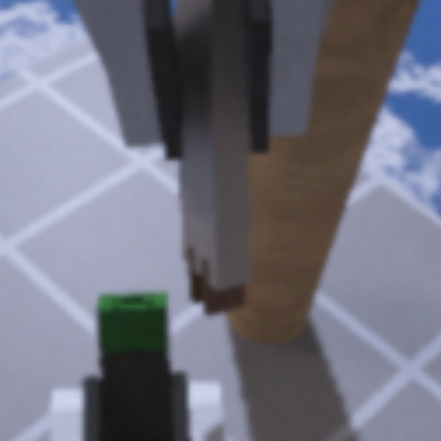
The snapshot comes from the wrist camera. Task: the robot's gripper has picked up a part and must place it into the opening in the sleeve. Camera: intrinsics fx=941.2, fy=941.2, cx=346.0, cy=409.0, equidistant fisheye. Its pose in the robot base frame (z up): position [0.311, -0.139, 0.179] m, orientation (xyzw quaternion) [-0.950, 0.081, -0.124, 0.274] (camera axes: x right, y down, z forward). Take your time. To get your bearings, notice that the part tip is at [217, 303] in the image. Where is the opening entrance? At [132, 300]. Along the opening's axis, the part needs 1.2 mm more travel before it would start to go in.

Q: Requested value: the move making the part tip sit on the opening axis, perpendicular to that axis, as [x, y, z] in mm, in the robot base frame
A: [-10.5, 8.7, -7.0]

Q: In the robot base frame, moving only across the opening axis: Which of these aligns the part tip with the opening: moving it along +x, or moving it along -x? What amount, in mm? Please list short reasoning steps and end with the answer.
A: Move right ≈ -11.7 mm, along [0.99, -0.09, 0.07]
Move to the far side ≈ 9.9 mm, along [0.11, 0.78, -0.62]
x: -11.7 × 0.99 + 9.9 × 0.11 = -10.5 mm
Answer: -x, 10.5 mm

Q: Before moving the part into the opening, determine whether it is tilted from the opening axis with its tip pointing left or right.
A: right

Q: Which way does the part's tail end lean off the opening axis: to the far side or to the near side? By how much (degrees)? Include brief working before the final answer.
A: If it were straight, the part would be seen about 77° from end-on
It's seen about 60° from end-on
Its tail end leans 77 - 60 = 17° to the near side, so its tip points to the far side
Answer: near side, 17 degrees

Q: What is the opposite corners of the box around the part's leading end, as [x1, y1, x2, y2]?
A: [190, 290, 243, 317]

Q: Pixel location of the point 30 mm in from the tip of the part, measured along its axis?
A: [211, 86]

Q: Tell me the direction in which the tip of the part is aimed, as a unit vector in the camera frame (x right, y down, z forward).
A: [-0.04, 0.81, 0.59]

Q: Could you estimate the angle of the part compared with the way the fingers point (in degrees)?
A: 37 degrees

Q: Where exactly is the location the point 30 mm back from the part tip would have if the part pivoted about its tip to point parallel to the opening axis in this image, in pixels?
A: [214, 77]

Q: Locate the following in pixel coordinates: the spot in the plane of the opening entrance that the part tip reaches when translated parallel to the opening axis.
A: [217, 312]
